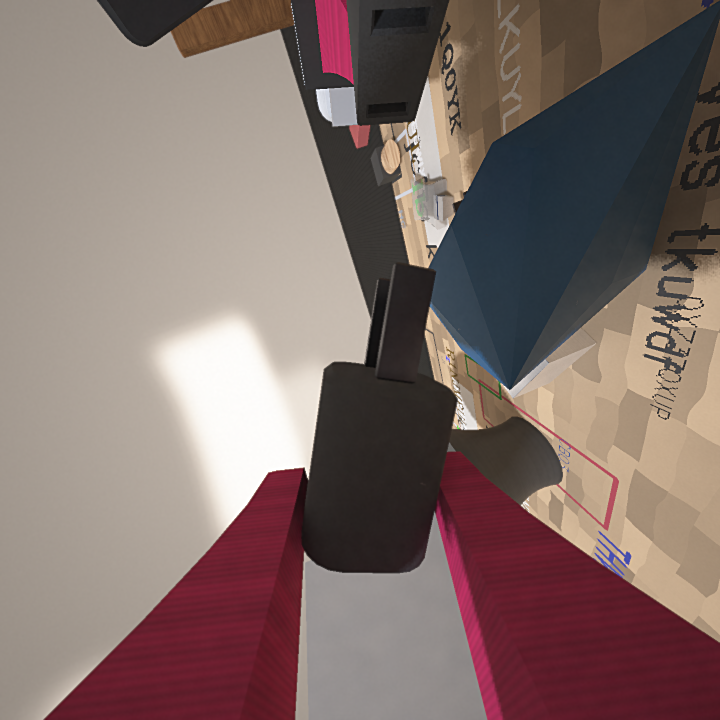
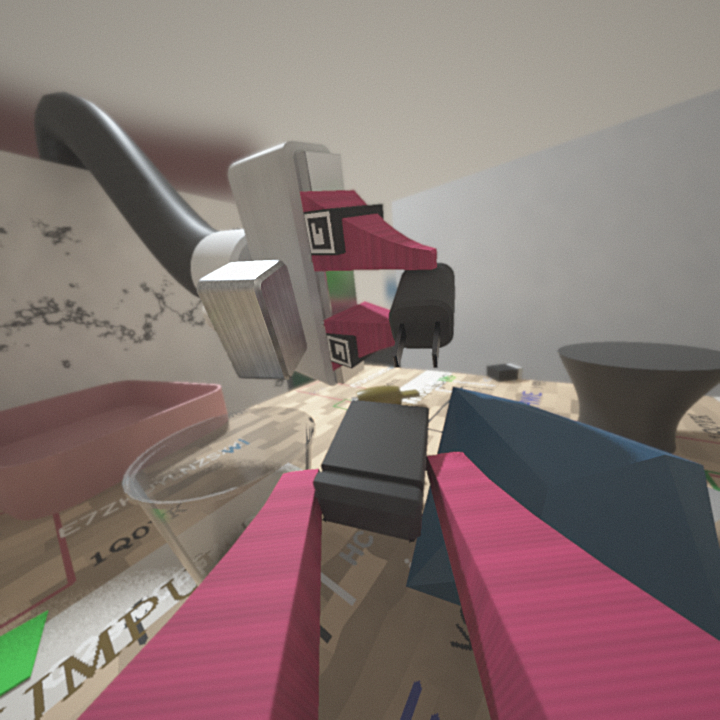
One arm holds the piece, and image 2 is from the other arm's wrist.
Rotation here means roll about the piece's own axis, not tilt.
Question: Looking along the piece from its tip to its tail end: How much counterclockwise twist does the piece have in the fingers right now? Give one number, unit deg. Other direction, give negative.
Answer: +5
